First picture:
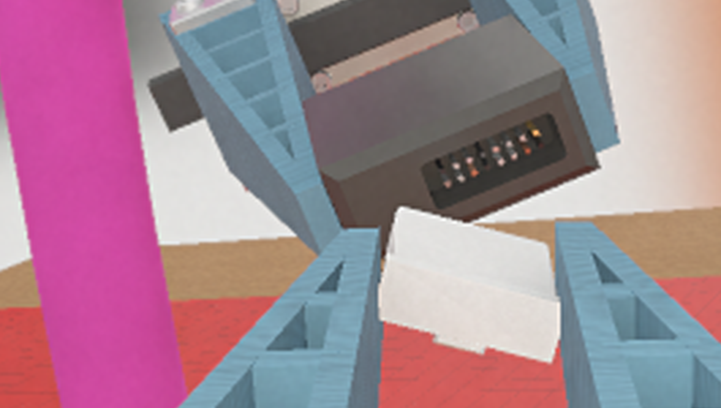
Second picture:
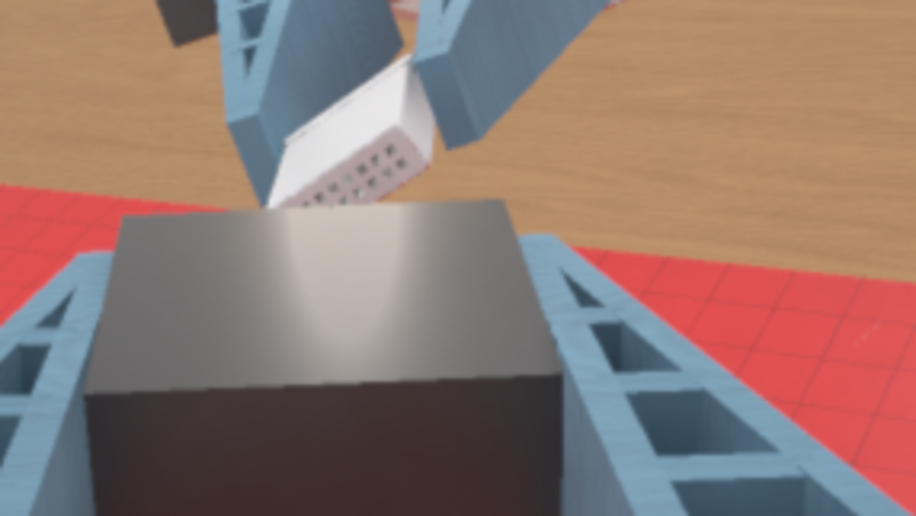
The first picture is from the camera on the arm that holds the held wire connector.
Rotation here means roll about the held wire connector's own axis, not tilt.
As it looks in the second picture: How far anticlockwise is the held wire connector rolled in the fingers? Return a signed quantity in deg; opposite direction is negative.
+17
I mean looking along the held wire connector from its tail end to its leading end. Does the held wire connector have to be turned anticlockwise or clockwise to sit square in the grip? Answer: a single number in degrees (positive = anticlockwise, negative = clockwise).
+17
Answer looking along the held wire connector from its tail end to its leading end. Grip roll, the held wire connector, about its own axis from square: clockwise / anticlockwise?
clockwise
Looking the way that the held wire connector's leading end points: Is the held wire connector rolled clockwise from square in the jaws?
yes
